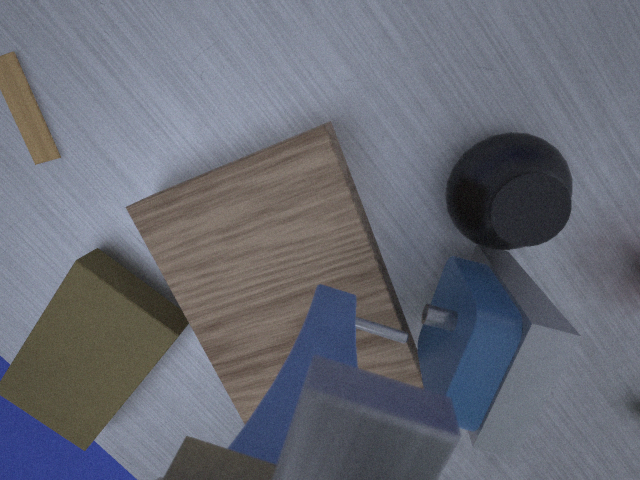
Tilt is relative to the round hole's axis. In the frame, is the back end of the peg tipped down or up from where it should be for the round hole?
up

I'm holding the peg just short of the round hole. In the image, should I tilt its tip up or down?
Up

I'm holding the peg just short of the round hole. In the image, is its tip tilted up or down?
Down

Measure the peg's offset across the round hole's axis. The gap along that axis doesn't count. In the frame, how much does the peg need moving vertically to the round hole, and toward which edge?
11 mm, toward the top edge

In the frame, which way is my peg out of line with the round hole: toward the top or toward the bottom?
bottom

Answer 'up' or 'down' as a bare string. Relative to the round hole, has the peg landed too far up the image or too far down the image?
down
